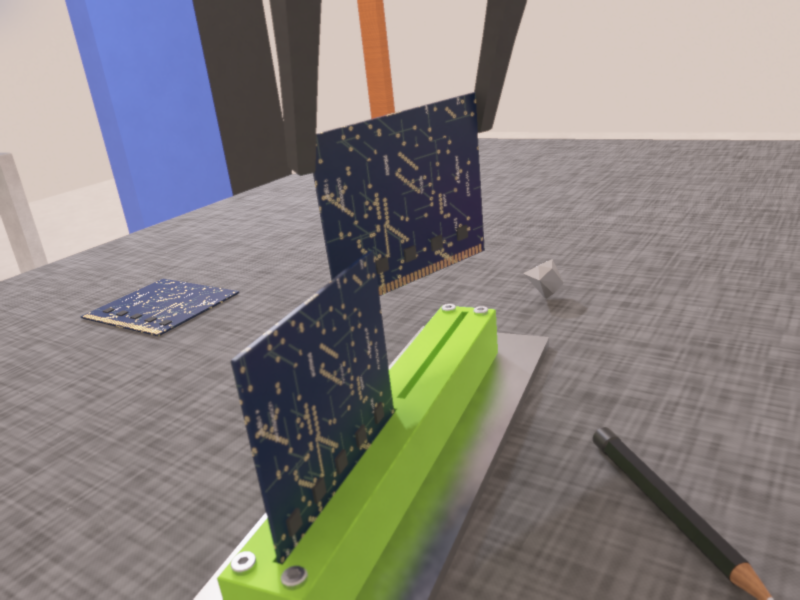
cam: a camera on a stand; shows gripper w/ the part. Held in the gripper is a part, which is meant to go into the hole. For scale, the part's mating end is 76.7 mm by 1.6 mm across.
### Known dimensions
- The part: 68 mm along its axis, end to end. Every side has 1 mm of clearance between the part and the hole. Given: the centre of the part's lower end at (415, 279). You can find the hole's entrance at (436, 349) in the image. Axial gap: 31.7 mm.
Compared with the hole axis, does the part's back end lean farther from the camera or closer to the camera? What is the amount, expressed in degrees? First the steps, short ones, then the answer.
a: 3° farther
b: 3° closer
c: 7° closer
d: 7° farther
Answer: Bottom at (415, 279)
50 mm back along its center line: (402, 160)
If it were straight, that would be at (403, 158)
The difference has a component of 1.5 px closer to the camera
At about 0.53 px/mm, that's 1.5 / 0.53 = 2.8 mm
Its back end leans asin(2.8 / 50) = 3° that way, so its bottom points farther from the camera
=> b
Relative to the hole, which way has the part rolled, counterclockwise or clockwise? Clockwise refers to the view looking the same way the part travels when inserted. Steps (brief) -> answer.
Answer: Across its bottom, its midline runs from (341, 312) to (480, 251)
Matched to the hole, that would run from (379, 322) to (445, 245)
So it's rolled about 30° clockwise
=> Clockwise
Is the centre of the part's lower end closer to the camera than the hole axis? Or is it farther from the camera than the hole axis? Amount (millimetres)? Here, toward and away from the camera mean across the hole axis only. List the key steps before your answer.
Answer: Bottom at (415, 279), hole at (436, 349)
Gap along the axis ≈ 31.7 mm
Pushed straight in, it lands at (423, 348)
Its miss has a component of 2.9 px farther from the camera
Scale that way ≈ 1.09 px/mm
Offset = 2.9 / 1.09 = 2.7 mm
=> 2.7 mm farther
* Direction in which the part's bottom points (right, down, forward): [0.11, 0.89, 0.44]
